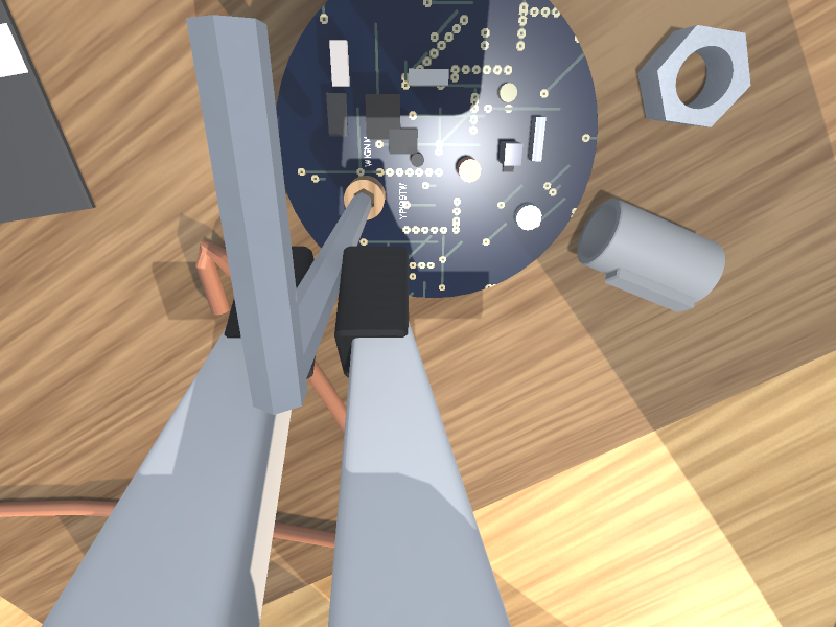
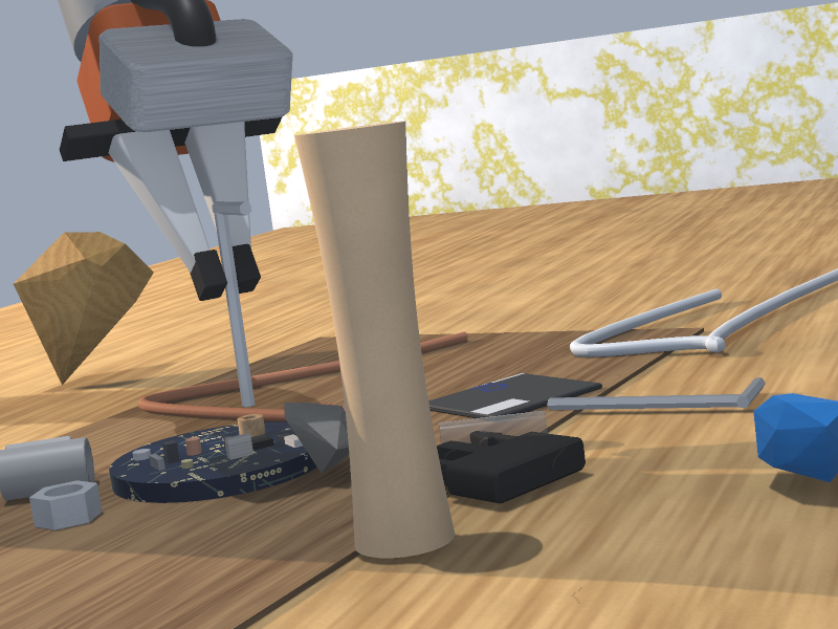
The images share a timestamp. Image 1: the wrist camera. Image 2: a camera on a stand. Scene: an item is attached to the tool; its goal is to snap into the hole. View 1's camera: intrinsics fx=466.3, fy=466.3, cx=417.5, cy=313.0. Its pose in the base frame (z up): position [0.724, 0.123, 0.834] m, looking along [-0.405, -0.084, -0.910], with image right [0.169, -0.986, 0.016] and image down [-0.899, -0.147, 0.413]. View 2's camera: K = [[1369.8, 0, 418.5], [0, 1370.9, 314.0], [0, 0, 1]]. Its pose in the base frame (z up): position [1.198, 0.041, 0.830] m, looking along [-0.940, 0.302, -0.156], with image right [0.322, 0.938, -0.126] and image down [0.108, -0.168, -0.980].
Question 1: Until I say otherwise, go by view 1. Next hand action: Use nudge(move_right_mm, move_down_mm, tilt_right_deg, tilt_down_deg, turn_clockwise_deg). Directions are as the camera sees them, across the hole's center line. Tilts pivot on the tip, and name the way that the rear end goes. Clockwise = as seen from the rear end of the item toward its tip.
nudge(0.0, 0.3, 0, 0, 0)
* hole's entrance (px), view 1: x=363, y=200
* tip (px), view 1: x=362, y=202
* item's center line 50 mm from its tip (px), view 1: x=325, y=277
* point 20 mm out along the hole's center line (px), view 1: x=355, y=219
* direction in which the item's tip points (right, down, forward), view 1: [-0.01, -0.42, 0.91]
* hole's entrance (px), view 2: x=250, y=417
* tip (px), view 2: x=248, y=406
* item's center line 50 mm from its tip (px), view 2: x=229, y=273
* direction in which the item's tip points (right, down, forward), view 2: [0.12, 0.98, 0.15]
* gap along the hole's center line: 4 mm
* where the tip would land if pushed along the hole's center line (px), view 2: x=250, y=417
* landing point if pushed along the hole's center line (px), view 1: x=363, y=198
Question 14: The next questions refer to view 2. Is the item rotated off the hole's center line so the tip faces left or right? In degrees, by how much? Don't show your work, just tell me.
0 degrees
